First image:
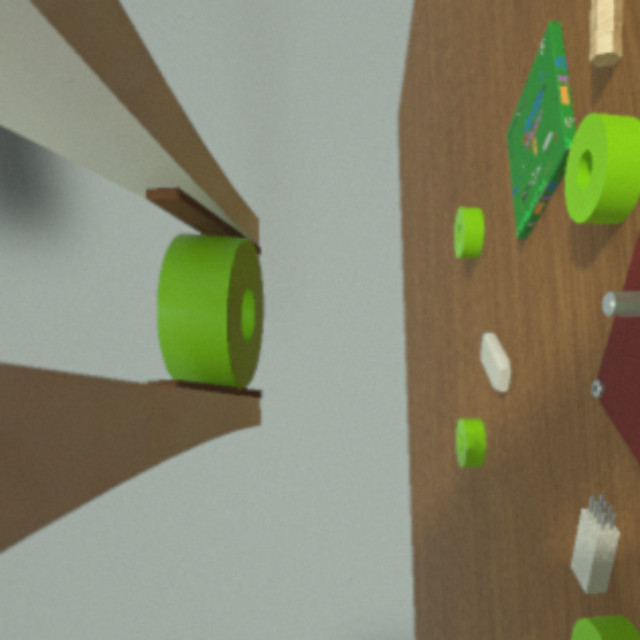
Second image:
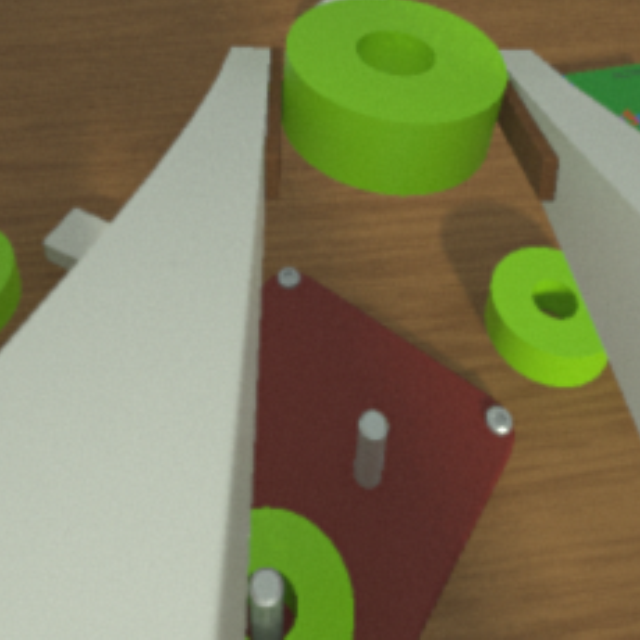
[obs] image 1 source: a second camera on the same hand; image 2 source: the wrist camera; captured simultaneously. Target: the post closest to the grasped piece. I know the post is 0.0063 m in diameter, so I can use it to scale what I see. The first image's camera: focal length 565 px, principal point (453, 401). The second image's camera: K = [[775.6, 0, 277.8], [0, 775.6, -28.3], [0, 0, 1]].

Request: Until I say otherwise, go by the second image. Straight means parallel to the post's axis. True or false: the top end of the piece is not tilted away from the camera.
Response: False
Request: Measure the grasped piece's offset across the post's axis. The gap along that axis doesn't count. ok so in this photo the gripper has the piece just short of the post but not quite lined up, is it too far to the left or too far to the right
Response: too far to the left
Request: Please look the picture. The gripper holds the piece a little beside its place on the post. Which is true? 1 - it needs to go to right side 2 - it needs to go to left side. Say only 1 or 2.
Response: 1
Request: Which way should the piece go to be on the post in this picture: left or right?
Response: right
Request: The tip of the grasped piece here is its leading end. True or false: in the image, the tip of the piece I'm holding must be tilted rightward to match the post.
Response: True
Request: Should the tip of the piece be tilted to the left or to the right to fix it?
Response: The tip should be tilted to the right.
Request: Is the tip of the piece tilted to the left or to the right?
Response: The tip is tilted to the left.
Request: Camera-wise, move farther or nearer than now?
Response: Nearer
